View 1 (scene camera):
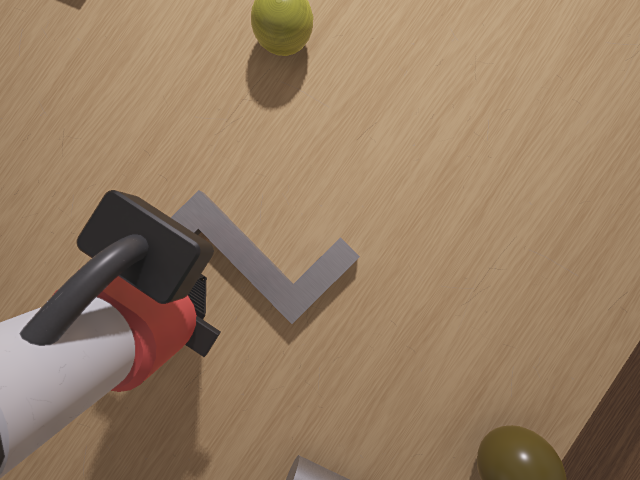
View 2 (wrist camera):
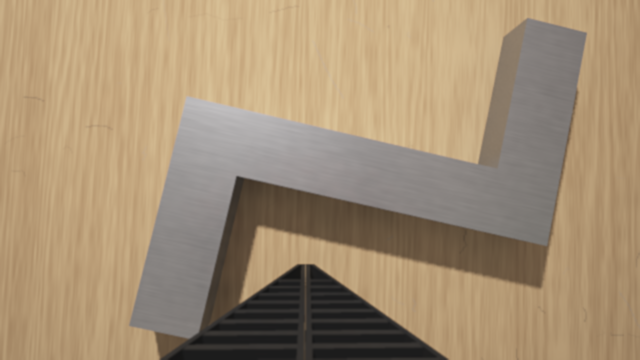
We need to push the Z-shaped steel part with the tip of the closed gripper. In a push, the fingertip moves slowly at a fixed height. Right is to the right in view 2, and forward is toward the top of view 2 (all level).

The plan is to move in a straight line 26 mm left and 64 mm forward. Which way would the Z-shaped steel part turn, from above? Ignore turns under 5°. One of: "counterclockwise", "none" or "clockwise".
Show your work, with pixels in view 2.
The push goes from [305, 275] to [241, 118].
In view 2, it goes mostly up.
The center of mass is at [365, 173].
The push's line passes left of the center of mass.
Pushing up, left of the center of mass, turns it clockwise.
Answer: clockwise
